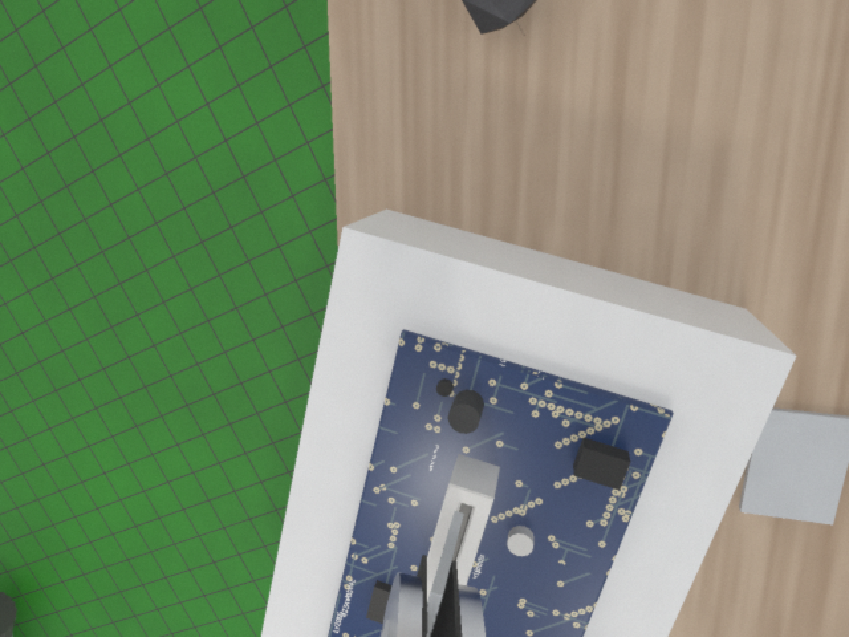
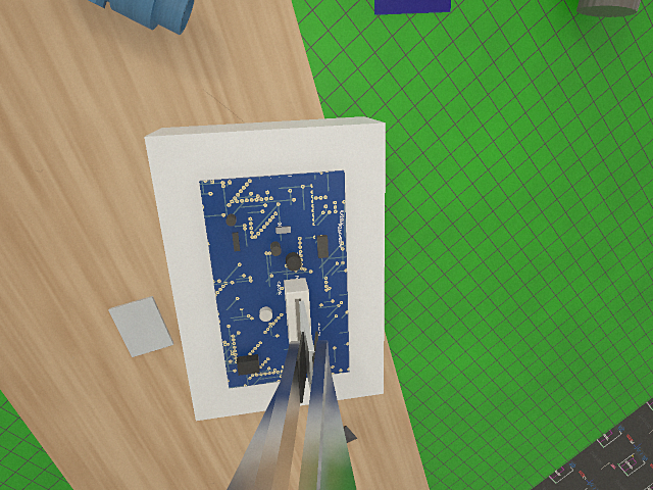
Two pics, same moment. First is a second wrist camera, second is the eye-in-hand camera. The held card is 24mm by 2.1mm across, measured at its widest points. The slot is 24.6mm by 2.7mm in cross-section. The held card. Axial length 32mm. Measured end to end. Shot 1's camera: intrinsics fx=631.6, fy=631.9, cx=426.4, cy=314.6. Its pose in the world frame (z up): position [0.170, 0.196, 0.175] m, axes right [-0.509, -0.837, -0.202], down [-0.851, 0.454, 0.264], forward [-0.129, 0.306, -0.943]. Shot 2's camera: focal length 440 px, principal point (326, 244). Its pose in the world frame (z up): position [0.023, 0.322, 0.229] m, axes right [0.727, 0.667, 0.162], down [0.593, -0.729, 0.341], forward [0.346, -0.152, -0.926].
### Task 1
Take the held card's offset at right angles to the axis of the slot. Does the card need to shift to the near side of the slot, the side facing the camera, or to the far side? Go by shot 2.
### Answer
far
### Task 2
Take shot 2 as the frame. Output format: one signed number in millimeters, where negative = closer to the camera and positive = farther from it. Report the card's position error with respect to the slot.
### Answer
-1.3
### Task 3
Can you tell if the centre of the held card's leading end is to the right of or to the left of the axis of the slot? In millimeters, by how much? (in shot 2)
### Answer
Right, 1.4 mm
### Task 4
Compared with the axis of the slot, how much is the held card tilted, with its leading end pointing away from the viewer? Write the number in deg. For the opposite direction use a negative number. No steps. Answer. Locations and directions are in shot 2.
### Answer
-8
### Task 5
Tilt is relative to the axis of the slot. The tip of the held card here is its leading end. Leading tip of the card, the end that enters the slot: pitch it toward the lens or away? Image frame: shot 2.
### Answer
Away
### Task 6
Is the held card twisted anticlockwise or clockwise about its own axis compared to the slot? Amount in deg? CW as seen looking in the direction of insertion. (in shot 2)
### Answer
0°
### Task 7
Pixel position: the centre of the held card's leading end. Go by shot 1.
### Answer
(444, 560)
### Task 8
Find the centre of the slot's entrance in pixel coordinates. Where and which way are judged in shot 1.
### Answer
(452, 551)
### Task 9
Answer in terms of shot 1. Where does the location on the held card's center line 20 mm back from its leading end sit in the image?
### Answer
(429, 614)
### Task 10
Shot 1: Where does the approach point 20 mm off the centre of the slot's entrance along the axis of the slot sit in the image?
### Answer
(435, 615)
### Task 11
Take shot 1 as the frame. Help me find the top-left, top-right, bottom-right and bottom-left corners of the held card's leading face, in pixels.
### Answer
(454, 509), (464, 513), (435, 609), (426, 606)
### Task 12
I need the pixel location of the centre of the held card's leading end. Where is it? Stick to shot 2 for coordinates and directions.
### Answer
(302, 322)
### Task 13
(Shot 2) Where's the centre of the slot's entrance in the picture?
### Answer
(299, 323)
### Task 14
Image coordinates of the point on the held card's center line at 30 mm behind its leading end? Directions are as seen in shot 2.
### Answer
(312, 370)
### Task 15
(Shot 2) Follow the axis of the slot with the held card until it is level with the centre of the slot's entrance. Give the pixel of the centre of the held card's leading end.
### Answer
(302, 320)
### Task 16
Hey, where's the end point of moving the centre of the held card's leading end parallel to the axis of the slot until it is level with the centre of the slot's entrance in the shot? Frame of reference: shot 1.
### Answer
(446, 555)
